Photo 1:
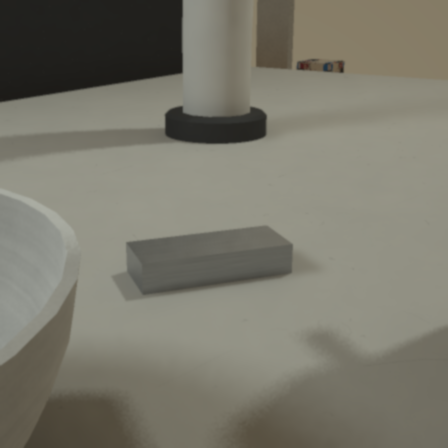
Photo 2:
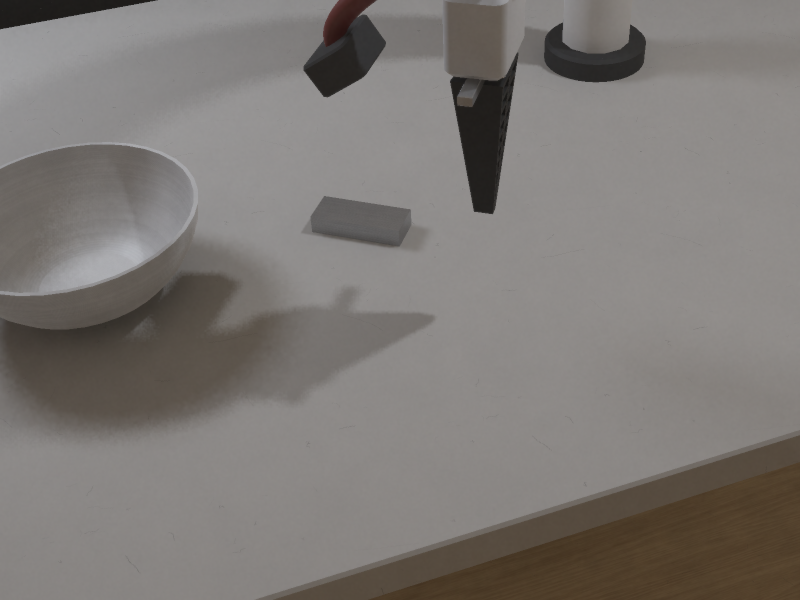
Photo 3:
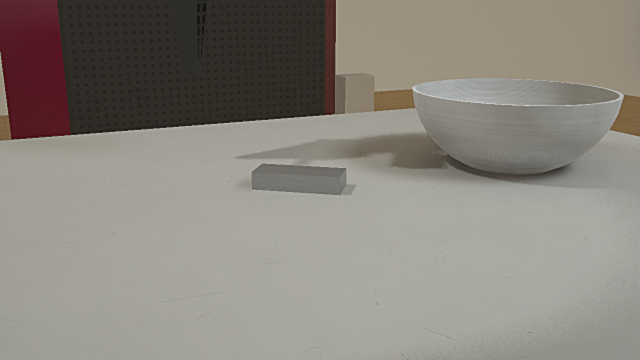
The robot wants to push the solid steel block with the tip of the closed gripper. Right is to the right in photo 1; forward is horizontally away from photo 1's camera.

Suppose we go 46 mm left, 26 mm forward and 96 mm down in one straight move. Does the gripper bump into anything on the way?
Yes.
